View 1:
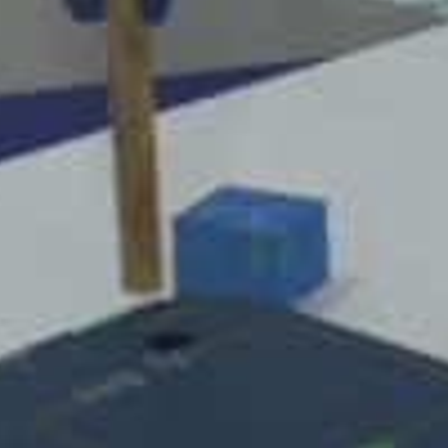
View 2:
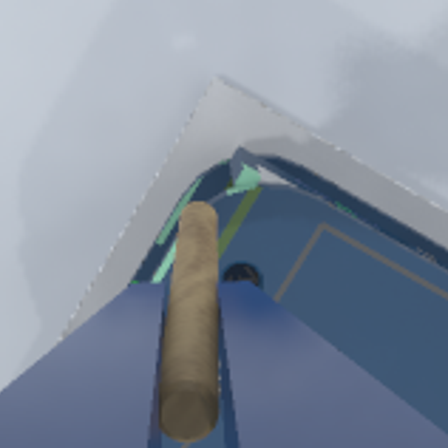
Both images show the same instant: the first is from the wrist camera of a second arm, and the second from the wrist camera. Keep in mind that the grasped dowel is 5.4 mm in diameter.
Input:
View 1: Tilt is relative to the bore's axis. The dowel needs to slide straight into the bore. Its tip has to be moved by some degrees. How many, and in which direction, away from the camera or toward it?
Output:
2 degrees, away from the camera.
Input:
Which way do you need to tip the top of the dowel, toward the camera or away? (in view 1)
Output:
toward
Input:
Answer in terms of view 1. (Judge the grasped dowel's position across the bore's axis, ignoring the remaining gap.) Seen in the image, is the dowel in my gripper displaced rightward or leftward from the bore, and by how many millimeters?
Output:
Leftward, 3 mm
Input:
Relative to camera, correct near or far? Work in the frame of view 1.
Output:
Near
